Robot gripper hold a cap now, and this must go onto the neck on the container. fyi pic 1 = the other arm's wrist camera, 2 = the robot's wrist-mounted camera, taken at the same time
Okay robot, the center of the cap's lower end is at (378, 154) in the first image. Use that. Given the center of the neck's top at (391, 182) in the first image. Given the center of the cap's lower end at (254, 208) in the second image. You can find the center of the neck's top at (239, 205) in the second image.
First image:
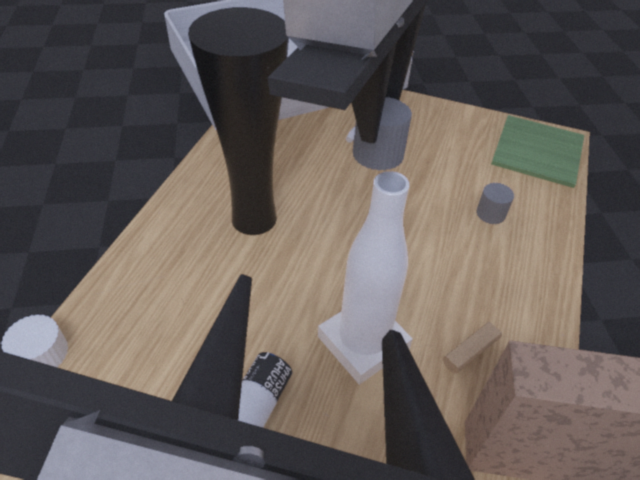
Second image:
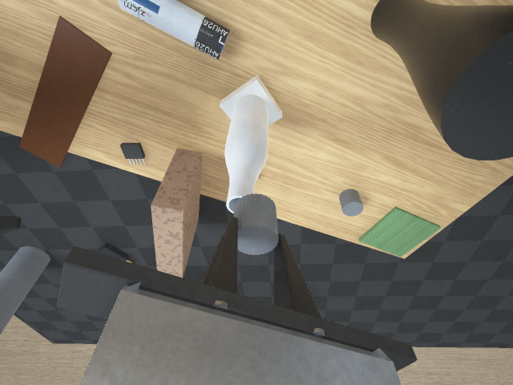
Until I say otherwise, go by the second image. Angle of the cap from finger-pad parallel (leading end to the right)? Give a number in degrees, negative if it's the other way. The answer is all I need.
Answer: -3
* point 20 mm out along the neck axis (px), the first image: (398, 143)
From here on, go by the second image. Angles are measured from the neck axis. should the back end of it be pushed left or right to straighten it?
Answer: left
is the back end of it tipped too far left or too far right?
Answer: right
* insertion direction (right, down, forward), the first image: [-0.03, 0.67, 0.74]
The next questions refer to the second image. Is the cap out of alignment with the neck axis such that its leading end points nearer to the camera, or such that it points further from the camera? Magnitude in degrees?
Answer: 0 deg
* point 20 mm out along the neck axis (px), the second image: (236, 234)
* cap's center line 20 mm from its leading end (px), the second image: (255, 240)
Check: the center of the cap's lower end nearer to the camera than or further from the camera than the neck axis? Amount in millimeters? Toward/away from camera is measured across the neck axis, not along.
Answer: nearer, 6.2 mm
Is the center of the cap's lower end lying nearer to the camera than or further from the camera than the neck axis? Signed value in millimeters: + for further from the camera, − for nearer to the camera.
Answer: -6.2
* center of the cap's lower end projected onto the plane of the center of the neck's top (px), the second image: (255, 198)
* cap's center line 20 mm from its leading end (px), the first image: (384, 111)
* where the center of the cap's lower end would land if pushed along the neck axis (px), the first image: (376, 168)
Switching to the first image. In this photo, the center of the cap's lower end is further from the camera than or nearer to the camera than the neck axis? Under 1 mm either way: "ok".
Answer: further
